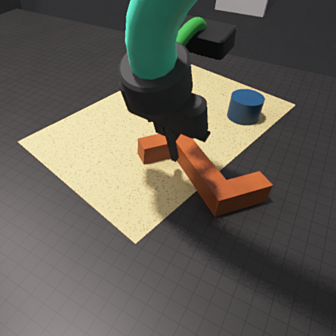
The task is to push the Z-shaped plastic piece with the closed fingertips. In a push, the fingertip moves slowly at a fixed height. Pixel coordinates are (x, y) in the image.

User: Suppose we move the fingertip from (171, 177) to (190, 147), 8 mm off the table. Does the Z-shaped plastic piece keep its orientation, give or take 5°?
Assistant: No.
